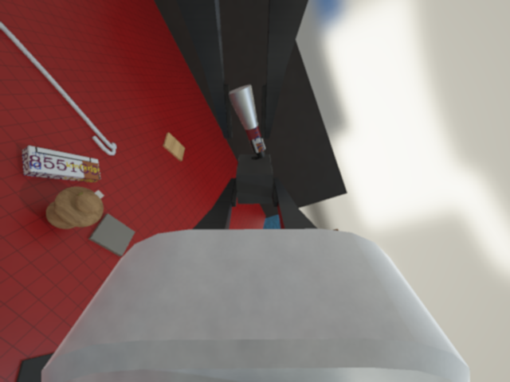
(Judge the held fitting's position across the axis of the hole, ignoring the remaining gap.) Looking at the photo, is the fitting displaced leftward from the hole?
No
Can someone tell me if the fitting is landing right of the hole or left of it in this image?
It's landing right of it.
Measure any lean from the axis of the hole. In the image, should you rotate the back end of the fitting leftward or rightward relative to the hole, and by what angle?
Rightward, 18°
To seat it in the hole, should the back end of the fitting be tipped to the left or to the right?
right
